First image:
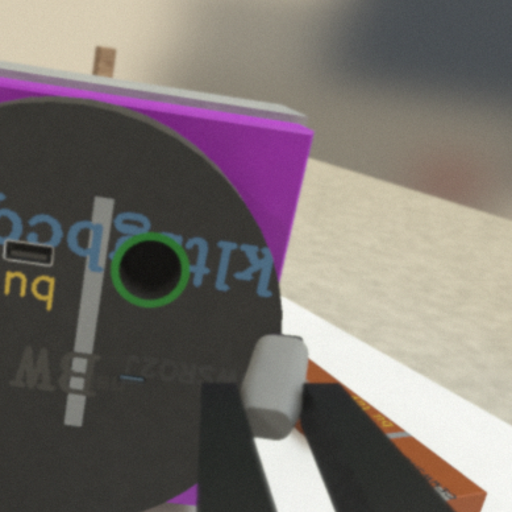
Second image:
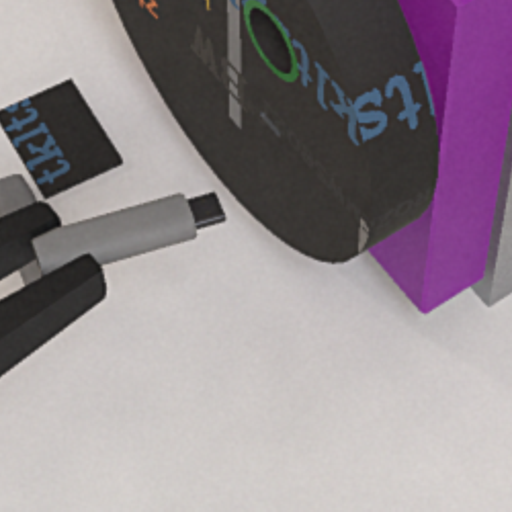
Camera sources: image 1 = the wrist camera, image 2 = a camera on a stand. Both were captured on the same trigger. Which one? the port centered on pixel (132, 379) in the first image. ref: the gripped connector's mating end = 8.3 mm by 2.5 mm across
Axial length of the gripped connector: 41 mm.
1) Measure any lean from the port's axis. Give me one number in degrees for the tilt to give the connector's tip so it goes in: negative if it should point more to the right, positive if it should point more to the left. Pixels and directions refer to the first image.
+16°

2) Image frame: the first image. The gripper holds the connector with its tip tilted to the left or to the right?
The tip is tilted to the right.

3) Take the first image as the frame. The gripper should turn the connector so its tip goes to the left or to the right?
So the tip goes to the left.

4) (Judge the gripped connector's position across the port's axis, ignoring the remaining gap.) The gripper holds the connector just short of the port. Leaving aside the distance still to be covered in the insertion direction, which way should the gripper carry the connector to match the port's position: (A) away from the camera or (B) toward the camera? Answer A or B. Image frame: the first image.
A

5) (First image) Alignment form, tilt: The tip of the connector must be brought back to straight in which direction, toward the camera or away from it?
The tip must be brought back 5° toward the camera.

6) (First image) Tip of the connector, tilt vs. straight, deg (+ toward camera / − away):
-5°

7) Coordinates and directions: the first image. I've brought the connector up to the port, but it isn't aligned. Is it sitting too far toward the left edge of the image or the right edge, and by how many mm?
The right edge, 39.6 mm

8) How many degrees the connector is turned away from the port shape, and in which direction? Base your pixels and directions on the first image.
9° counterclockwise
